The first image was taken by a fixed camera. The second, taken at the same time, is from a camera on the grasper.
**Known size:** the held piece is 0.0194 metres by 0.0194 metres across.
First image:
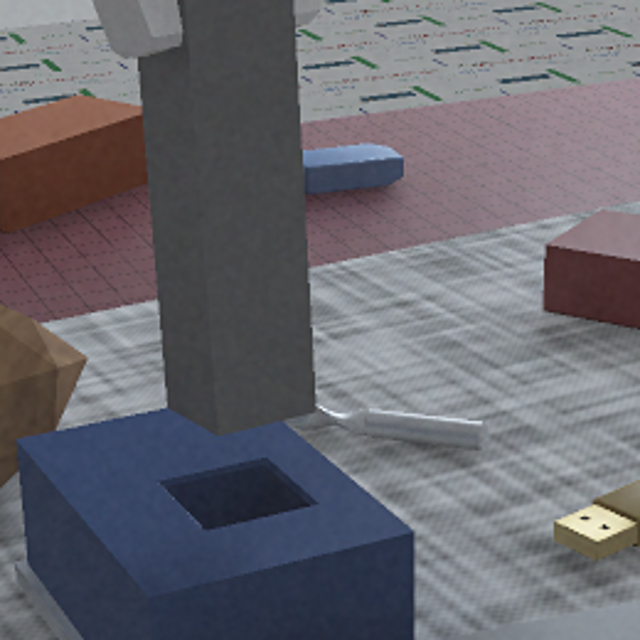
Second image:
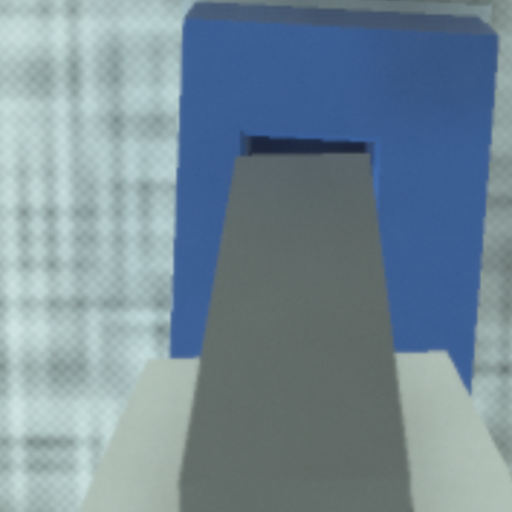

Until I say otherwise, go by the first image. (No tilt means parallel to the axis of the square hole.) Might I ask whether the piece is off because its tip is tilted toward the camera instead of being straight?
Yes
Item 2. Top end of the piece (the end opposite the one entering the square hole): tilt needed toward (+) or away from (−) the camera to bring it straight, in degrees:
5°
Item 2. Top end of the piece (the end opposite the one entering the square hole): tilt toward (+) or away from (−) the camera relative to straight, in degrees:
-5°
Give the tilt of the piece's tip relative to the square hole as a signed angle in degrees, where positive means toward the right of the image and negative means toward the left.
+2°
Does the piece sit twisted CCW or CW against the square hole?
It sits twisted 4° CCW.
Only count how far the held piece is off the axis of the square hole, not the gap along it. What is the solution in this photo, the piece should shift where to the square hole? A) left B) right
A
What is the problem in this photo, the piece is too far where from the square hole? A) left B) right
B
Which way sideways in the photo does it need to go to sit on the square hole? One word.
left
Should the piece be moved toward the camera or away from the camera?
away from the camera
